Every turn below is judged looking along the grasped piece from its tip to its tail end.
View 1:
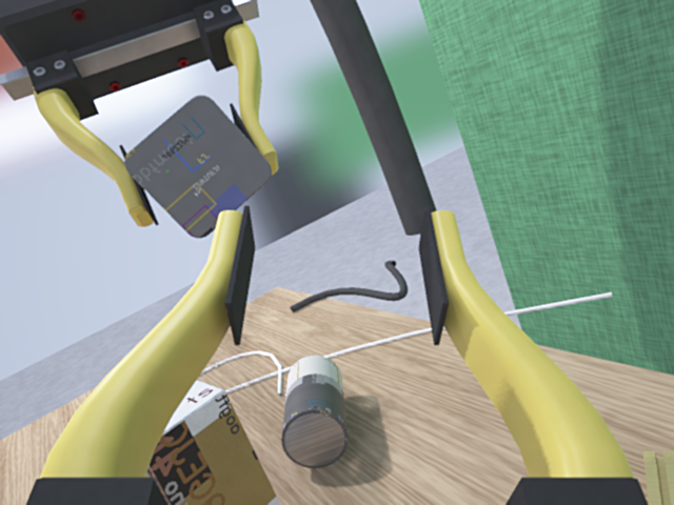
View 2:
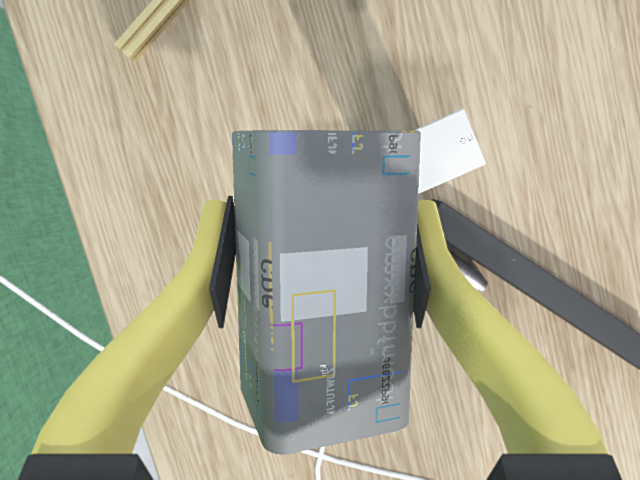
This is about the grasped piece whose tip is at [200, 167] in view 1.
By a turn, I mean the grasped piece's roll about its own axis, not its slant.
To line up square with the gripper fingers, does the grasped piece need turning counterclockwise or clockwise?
Clockwise
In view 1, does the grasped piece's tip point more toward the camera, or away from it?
Toward
